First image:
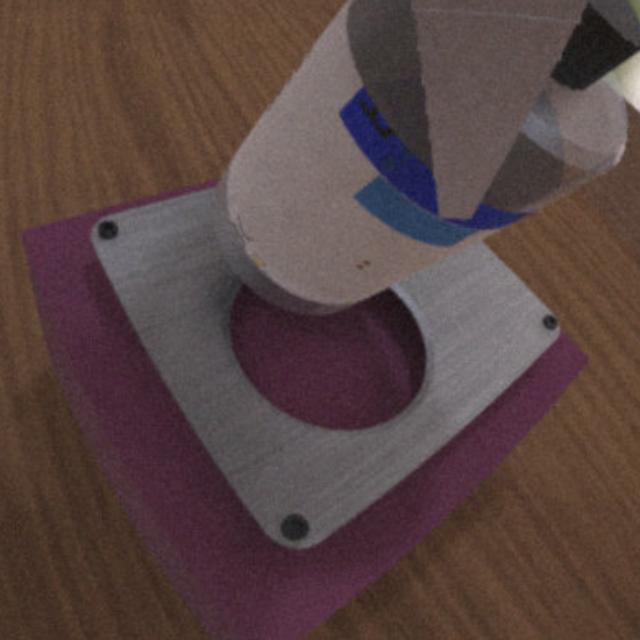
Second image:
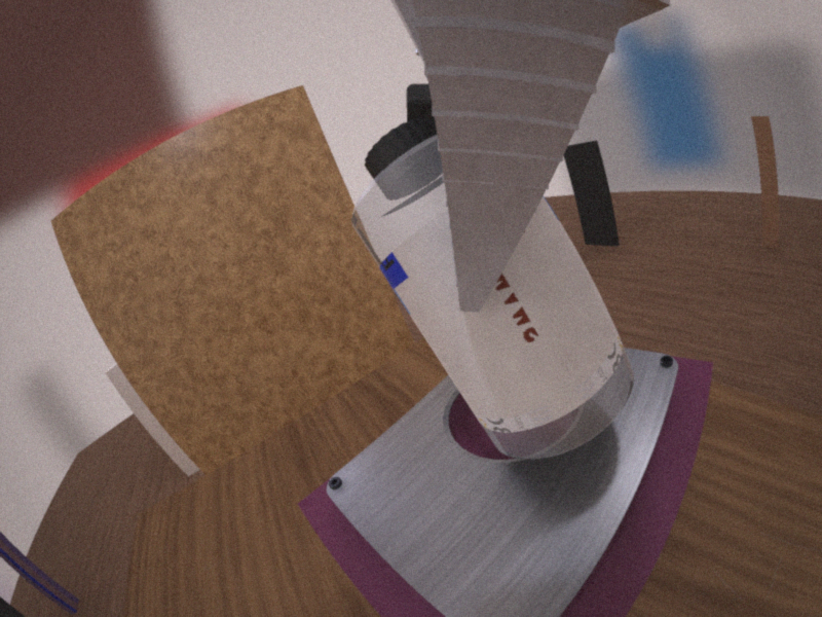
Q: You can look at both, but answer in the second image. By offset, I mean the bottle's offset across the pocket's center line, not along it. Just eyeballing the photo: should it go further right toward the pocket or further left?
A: It should go further left.
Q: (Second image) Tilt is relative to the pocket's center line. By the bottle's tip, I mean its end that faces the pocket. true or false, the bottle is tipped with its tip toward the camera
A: true
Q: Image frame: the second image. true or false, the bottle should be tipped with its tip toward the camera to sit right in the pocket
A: false
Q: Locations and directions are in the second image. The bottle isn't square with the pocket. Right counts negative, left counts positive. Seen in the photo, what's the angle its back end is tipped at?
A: 16°
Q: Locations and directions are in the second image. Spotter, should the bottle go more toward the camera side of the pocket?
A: No
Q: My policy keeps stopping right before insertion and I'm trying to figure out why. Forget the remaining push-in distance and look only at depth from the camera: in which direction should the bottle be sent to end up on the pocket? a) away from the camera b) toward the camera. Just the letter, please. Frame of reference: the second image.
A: a
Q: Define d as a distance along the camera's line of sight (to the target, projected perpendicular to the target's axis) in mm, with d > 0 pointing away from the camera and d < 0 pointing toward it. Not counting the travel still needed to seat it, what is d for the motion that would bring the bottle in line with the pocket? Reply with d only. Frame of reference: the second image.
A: 20.2
